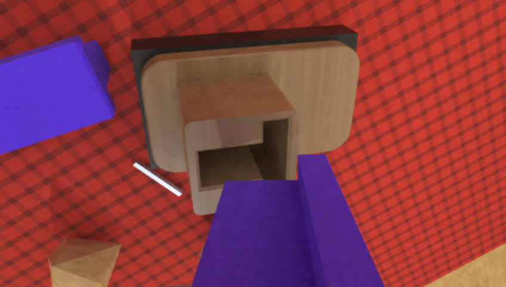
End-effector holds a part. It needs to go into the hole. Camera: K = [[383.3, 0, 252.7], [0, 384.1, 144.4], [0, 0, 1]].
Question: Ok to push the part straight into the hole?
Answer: No. Tilt the part's back end 10° right and 20° to the far side, pivoting on its tip. Move the part 5 mm left and 4 mm to the near side. Then push it straight in.
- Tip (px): (274, 199)
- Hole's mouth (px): (244, 165)
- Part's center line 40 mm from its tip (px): (276, 278)
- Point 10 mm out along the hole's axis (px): (251, 182)
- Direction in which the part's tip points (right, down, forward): [0.05, -0.27, 0.96]
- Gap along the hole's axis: 17 mm
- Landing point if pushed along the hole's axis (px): (260, 169)
